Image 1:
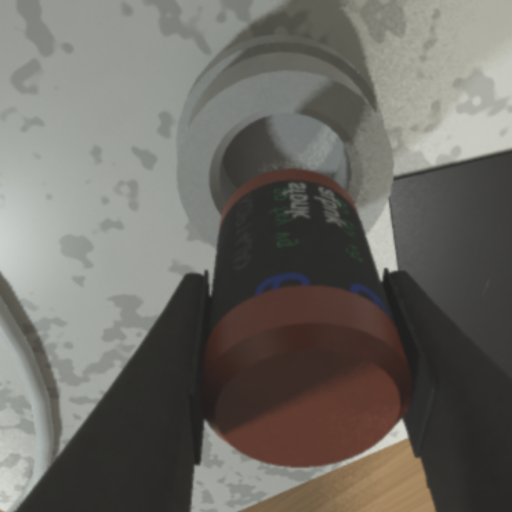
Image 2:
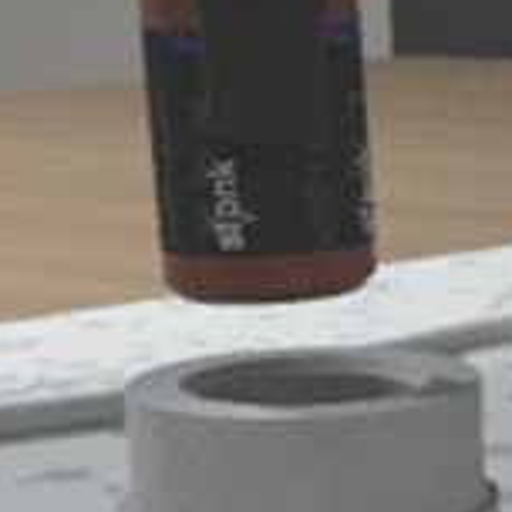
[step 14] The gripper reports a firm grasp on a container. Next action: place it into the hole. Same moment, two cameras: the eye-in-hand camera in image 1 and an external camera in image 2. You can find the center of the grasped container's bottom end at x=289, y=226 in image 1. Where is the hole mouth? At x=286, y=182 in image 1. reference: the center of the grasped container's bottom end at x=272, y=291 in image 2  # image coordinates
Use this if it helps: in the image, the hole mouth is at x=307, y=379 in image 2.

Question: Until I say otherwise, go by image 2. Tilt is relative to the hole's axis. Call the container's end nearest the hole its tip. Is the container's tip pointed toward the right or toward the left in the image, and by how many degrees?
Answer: Toward the right, 2°
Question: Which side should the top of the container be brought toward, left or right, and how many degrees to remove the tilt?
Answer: Right, 2°
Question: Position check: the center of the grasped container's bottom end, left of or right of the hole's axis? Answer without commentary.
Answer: left
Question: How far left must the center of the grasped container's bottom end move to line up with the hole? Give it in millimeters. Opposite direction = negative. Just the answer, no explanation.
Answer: -3.8
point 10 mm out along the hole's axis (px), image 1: x=289, y=204
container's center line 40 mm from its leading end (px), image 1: x=306, y=398
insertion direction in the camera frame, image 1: [-0.05, -0.53, 0.84]
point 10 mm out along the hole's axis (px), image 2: x=303, y=303
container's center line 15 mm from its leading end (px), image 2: x=263, y=174
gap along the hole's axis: 11.7 mm
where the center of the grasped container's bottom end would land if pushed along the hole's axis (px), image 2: x=276, y=381
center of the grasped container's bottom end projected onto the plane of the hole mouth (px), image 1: x=285, y=198
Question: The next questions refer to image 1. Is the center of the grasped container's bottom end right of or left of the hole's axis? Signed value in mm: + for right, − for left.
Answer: -0.7
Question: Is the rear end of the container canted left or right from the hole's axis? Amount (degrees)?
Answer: left, 1°
